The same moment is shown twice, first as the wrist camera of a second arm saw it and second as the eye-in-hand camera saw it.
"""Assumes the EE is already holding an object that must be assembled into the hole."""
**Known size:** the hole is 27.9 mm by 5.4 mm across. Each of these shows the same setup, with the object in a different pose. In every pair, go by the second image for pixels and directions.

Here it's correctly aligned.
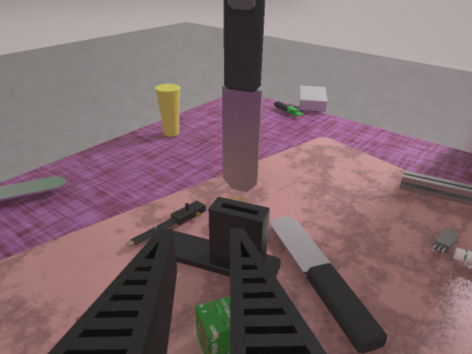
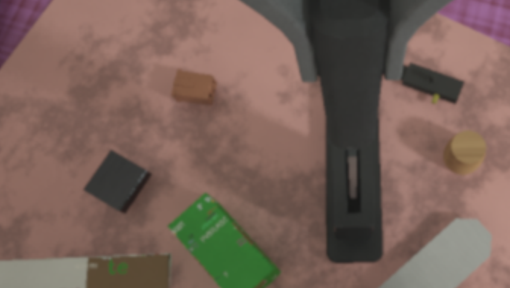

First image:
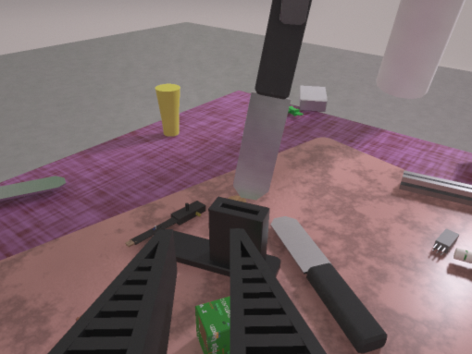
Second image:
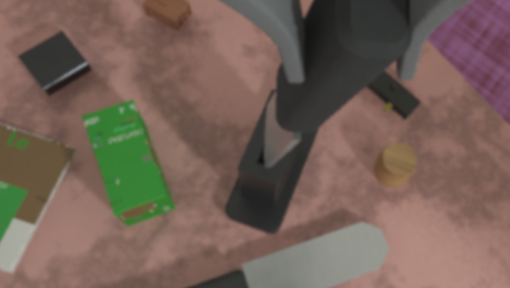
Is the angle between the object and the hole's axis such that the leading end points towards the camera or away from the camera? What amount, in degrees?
Away, 9 degrees

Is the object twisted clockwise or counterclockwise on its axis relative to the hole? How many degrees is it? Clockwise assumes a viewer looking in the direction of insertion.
Counterclockwise, 20 degrees

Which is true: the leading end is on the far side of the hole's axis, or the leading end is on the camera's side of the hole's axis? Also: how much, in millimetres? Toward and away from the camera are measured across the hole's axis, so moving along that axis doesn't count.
Camera's side, 6 mm

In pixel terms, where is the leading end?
x=266, y=139

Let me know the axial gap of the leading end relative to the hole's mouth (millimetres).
11 mm

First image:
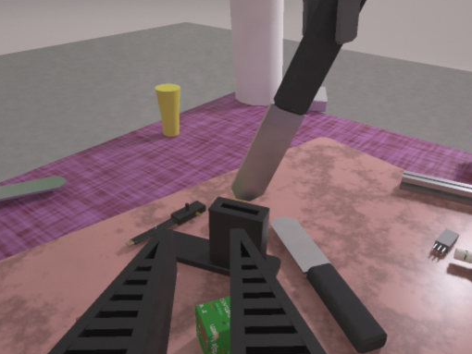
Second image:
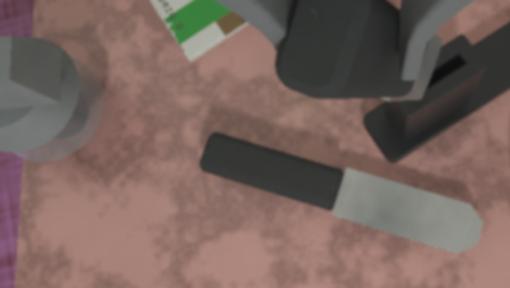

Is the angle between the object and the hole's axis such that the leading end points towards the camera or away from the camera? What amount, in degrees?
Away, 20 degrees

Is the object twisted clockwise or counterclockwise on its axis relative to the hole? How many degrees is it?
Counterclockwise, 35 degrees

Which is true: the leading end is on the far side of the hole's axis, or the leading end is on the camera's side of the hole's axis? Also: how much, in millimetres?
Camera's side, 2 mm

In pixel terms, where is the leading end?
x=431, y=69

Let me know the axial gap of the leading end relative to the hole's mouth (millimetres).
8 mm

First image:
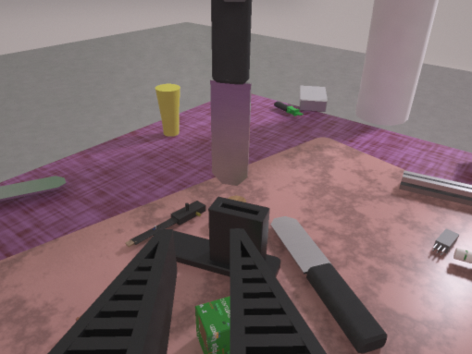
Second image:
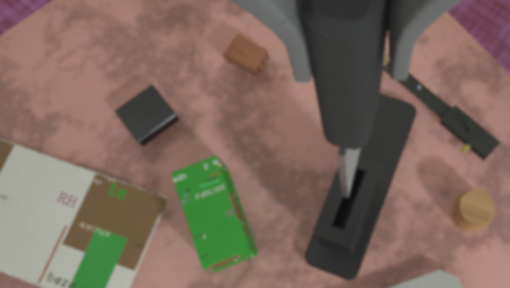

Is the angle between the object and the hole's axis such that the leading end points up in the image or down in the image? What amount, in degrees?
0 degrees

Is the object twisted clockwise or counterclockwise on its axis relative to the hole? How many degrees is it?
Counterclockwise, 7 degrees

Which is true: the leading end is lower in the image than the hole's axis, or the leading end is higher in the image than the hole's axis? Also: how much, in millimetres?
Higher, 7 mm

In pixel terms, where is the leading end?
x=352, y=172

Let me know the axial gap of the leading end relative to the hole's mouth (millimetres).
19 mm

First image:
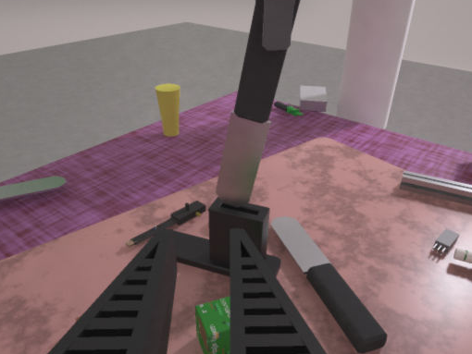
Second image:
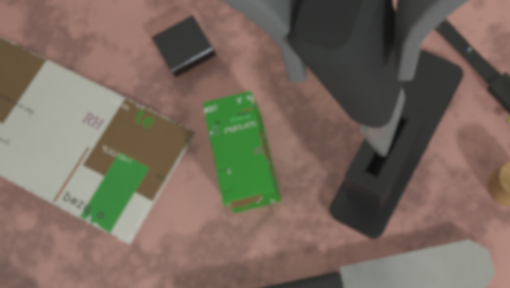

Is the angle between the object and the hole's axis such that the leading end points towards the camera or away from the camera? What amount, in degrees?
Away, 10 degrees

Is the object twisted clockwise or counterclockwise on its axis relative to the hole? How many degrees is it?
Counterclockwise, 8 degrees

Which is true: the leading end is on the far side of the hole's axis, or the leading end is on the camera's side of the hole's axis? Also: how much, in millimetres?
Far side, 6 mm

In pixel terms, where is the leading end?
x=393, y=129

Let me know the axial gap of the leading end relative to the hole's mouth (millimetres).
1 mm
